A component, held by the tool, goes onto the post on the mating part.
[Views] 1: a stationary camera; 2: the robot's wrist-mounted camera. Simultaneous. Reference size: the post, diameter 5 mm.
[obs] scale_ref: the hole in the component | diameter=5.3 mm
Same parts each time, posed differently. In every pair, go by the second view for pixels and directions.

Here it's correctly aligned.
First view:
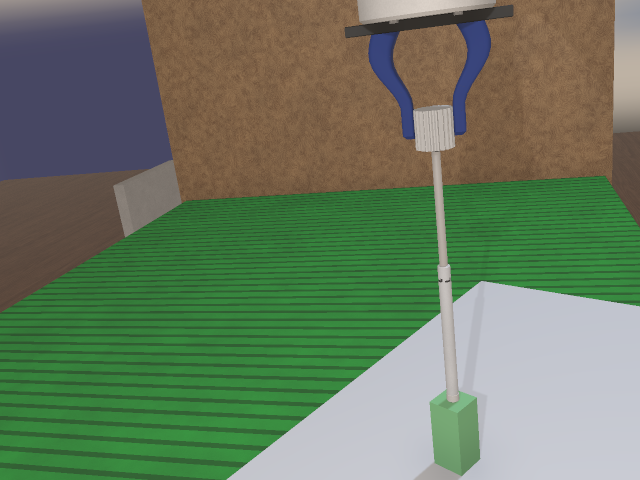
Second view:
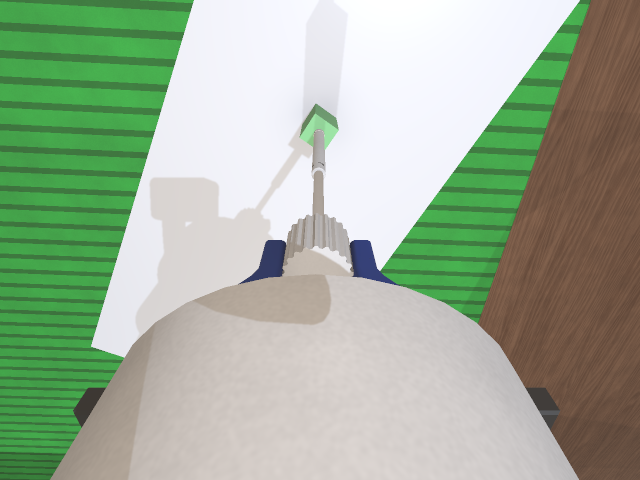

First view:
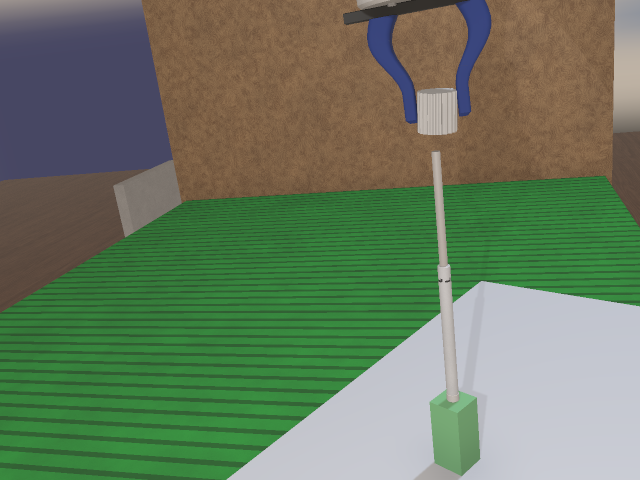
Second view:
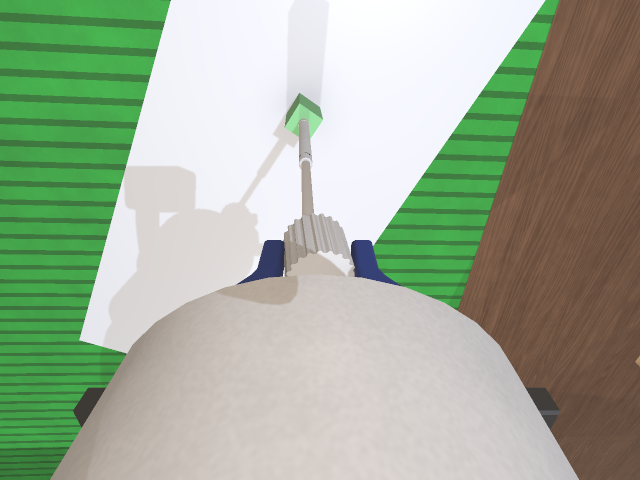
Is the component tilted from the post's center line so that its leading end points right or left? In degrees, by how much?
left, 4 degrees
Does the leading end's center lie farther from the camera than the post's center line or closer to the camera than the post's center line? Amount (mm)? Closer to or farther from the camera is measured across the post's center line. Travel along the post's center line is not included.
closer, 0.5 mm
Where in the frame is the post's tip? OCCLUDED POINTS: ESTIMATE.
(308, 226)
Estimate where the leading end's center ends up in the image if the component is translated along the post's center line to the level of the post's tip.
(312, 224)

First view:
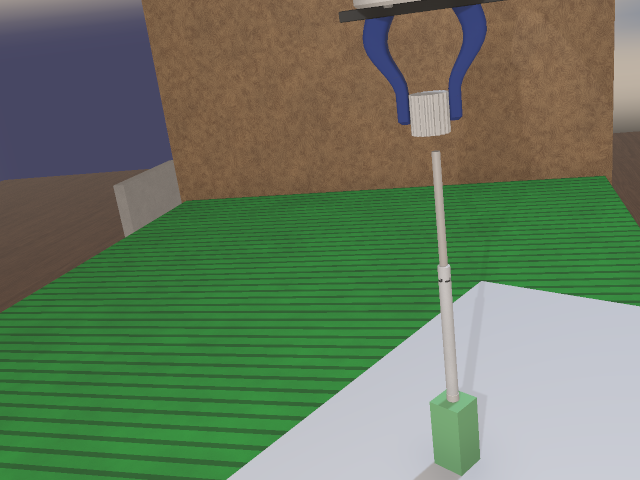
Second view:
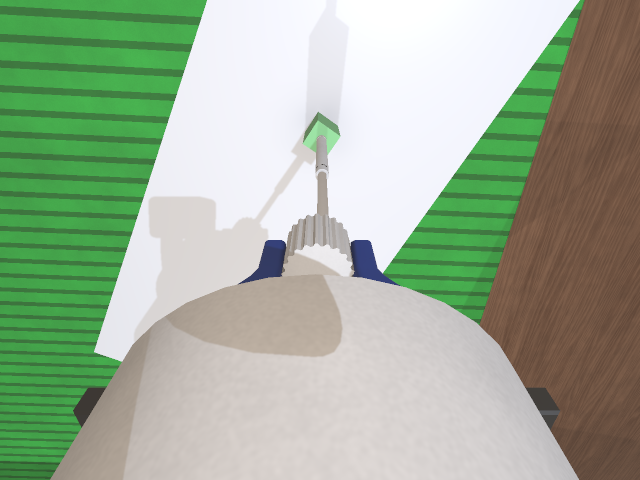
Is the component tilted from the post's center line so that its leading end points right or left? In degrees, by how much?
0 degrees
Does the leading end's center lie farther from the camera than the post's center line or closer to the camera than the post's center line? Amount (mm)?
closer, 0.4 mm
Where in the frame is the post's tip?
(323, 229)
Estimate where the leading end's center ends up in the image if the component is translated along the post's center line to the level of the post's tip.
(318, 229)

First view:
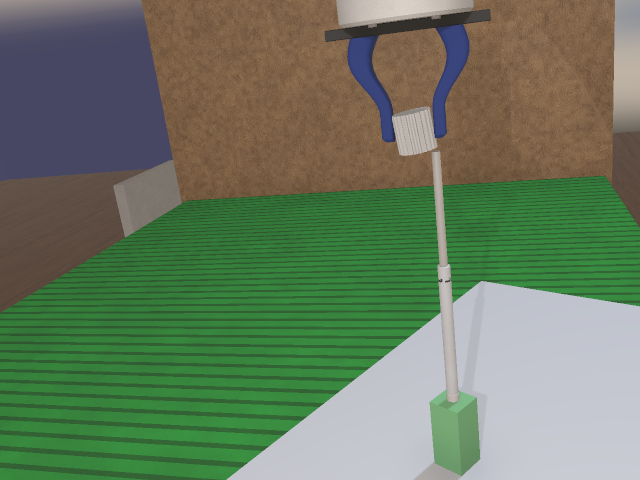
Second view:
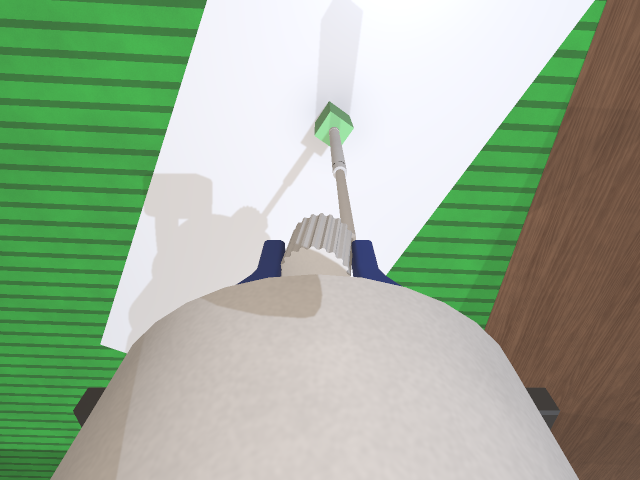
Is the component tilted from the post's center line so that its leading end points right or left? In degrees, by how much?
right, 7 degrees
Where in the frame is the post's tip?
(349, 238)
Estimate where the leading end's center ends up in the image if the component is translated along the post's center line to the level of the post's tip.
(322, 238)

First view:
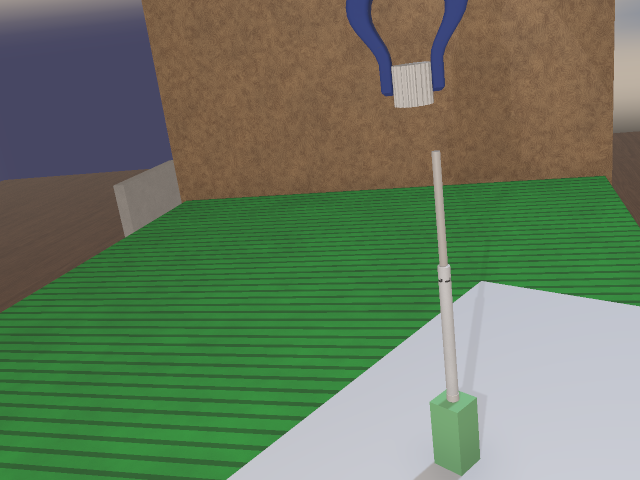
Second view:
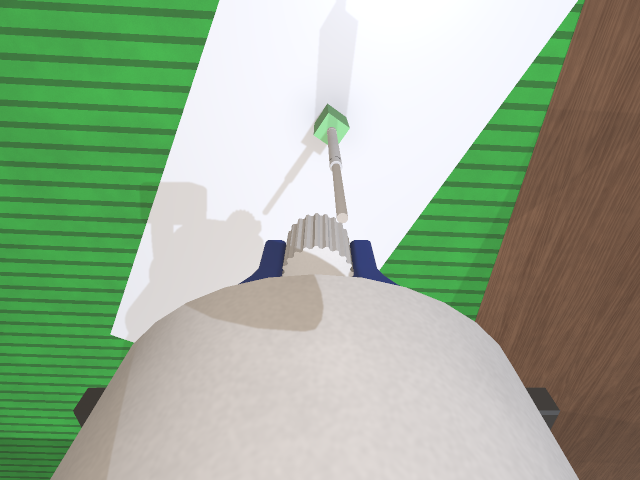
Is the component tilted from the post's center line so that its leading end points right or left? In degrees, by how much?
0 degrees
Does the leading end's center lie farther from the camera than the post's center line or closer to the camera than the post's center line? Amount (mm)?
closer, 4.7 mm
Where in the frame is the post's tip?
(342, 218)
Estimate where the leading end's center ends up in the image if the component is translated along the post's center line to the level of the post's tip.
(318, 209)
